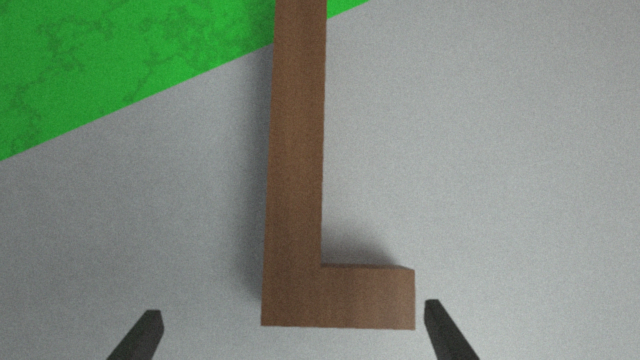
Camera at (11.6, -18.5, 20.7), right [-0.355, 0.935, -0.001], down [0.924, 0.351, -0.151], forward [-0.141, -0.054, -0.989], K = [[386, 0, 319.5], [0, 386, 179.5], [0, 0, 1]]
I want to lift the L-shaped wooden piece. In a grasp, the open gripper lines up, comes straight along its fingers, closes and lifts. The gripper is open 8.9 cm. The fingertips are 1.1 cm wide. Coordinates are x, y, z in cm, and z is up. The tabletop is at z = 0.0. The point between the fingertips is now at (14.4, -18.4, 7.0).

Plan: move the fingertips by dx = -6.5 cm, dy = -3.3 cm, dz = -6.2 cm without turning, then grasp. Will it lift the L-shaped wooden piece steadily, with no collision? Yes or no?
Yes

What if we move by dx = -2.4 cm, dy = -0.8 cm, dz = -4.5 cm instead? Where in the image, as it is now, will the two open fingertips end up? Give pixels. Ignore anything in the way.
(206, 242) and (397, 235)

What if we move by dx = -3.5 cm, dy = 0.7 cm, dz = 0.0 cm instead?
(222, 229) and (475, 220)

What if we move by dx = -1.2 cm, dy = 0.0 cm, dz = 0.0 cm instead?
(176, 286) and (434, 277)

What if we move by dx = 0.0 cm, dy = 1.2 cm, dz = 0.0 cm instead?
(194, 331) and (457, 321)
